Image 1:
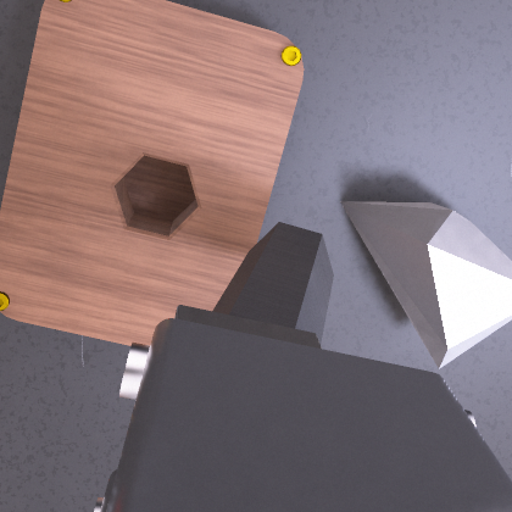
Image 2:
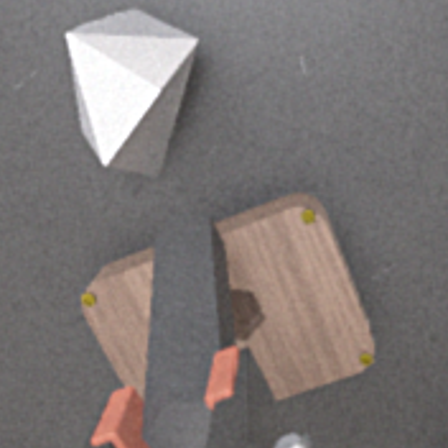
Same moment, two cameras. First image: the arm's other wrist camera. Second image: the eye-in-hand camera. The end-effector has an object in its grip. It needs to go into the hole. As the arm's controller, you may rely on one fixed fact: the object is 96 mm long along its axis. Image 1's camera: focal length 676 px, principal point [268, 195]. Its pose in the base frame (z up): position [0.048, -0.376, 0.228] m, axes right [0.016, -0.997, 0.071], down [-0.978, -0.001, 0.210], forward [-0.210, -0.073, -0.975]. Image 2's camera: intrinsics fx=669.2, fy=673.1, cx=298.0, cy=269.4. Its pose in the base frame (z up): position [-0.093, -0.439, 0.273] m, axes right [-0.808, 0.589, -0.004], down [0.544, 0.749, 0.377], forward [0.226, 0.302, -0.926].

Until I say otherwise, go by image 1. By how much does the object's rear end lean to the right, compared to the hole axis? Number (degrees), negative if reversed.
-13
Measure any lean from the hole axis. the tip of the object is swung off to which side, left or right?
right
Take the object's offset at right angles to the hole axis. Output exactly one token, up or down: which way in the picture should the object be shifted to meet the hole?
up
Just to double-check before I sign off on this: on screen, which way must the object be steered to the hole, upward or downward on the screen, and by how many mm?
Upward, 15.0 mm
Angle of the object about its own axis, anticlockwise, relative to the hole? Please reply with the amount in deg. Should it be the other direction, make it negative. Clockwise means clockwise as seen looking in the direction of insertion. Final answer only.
2
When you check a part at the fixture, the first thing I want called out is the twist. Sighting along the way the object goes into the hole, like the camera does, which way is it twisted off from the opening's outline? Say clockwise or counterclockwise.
counterclockwise
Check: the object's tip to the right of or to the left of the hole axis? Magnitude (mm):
39.9 mm right
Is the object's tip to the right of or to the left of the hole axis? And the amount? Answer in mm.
39.9 mm right
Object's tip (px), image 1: [291, 263]
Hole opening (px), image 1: [156, 197]
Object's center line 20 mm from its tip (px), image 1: [281, 288]
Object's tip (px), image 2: [190, 241]
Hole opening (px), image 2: [233, 315]
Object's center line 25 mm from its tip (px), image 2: [191, 278]
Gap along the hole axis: 22.8 mm
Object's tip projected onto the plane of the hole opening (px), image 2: [199, 221]
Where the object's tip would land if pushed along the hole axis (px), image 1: [283, 241]
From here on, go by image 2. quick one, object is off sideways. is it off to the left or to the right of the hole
to the left
